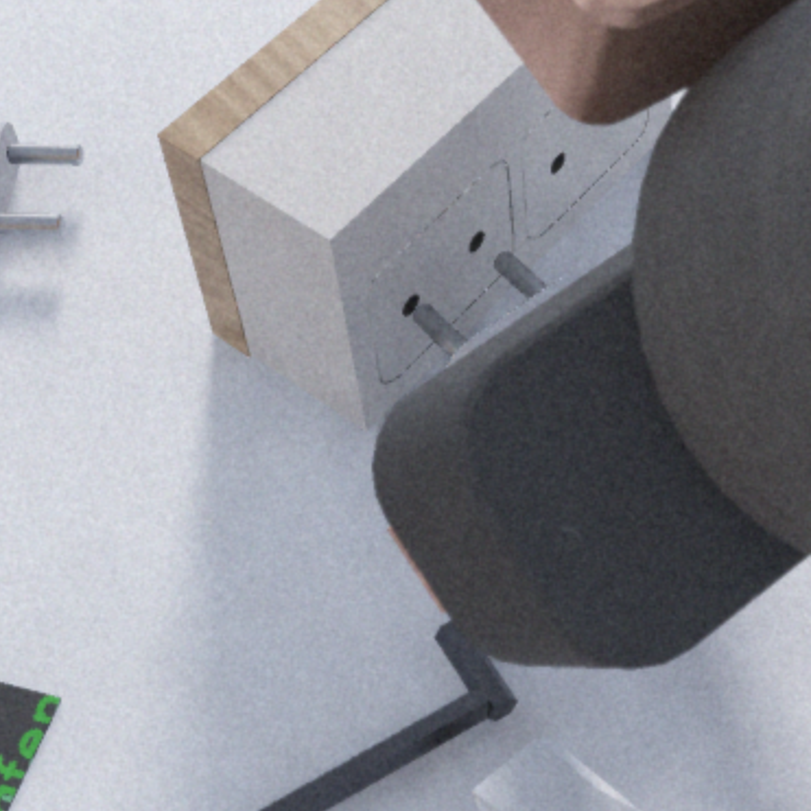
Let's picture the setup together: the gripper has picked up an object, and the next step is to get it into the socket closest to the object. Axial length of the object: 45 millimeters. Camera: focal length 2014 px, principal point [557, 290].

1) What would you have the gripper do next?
Swing the object's tail end 10° up in the image and 6° farther from the camera, pivoting on its tip. Move the object 1 mm closer to the camera. Then push it straight in.
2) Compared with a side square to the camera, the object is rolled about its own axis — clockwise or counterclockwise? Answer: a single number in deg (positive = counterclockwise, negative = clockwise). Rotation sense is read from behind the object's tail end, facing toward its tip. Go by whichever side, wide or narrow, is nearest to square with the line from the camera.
-24
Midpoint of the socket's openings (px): [444, 273]
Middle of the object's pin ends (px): [461, 284]
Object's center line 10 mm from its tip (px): [494, 316]
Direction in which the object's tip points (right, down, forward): [-0.64, -0.59, 0.50]
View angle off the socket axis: 63°
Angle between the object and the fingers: 54°
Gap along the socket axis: 4 mm
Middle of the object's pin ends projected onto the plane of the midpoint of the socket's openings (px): [445, 275]
